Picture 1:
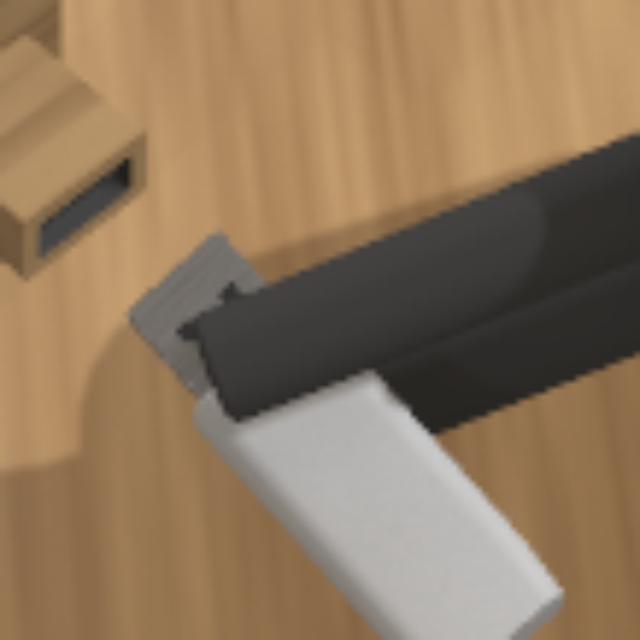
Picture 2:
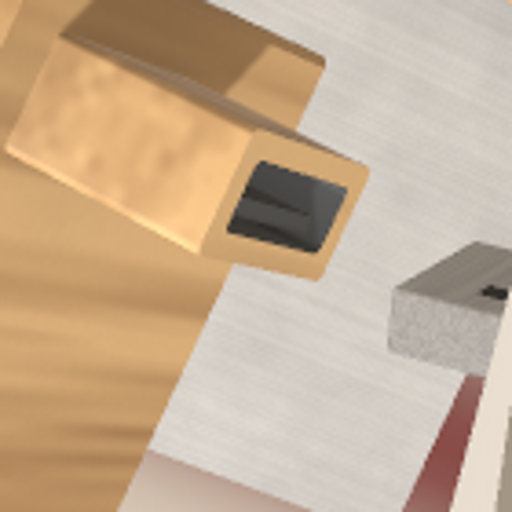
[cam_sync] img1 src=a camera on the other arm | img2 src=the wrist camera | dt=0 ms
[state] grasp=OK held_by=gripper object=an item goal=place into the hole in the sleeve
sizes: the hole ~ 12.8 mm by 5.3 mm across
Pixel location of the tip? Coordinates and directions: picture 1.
(174, 276)

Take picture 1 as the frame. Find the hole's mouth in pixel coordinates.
(85, 207)

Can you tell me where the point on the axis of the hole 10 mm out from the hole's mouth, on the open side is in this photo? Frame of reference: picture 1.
(156, 267)

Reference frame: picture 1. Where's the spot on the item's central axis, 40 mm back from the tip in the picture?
(444, 581)

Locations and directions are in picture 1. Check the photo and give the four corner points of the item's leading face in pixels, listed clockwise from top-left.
(124, 312), (218, 227), (223, 241), (130, 324)

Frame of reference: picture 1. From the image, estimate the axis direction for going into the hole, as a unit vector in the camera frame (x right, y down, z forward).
[-0.69, -0.66, 0.29]

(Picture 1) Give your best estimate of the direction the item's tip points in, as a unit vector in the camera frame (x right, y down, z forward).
[-0.64, -0.76, 0.12]

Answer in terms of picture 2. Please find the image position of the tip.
(431, 293)

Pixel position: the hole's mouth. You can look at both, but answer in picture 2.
(289, 209)

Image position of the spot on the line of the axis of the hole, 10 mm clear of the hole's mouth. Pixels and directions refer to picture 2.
(407, 269)

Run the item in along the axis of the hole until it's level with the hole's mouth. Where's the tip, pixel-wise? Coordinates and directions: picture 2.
(284, 218)

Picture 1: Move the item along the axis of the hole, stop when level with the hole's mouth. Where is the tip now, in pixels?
(85, 202)

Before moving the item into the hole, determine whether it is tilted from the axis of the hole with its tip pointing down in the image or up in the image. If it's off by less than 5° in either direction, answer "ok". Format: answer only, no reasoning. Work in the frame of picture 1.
Up

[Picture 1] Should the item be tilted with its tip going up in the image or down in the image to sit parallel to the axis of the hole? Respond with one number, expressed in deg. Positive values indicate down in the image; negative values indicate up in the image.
8

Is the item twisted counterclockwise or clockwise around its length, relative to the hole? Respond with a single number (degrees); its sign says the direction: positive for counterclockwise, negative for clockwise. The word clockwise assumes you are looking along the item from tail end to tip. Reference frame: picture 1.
21

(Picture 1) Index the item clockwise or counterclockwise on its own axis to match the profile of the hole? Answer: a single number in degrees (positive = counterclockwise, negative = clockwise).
-21

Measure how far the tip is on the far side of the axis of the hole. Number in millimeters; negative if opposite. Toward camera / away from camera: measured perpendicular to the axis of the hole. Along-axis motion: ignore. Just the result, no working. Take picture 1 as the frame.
-0.5

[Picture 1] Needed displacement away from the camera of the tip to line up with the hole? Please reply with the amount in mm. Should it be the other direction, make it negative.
0.5

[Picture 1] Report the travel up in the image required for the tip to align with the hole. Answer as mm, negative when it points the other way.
-0.4

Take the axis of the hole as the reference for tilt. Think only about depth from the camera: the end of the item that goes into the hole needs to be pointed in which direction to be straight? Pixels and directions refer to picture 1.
Away from the camera

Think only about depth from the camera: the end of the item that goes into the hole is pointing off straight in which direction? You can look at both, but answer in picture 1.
Toward the camera

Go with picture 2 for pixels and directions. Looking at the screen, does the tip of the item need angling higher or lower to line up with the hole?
Higher

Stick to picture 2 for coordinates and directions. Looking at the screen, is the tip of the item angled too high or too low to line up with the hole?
Too low
